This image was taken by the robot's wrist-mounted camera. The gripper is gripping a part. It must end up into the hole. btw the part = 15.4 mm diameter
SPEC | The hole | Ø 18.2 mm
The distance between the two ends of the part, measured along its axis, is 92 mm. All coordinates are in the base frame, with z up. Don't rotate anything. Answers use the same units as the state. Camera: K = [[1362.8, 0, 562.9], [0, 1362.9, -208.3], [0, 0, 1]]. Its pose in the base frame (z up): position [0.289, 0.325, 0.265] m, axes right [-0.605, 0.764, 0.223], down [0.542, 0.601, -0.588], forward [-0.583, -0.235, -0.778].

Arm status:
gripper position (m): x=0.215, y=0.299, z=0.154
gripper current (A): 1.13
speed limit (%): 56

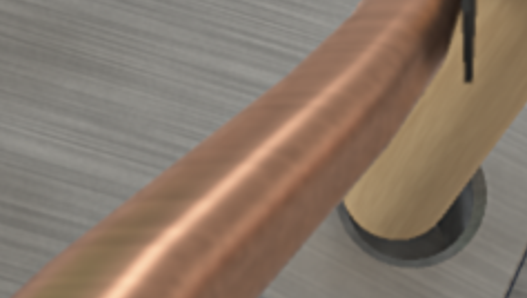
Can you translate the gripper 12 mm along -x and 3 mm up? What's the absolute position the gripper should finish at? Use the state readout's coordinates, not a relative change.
x=0.203, y=0.299, z=0.157
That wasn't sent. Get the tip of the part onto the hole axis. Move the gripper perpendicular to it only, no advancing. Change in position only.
x=-0.002, y=0.002, z=0.000
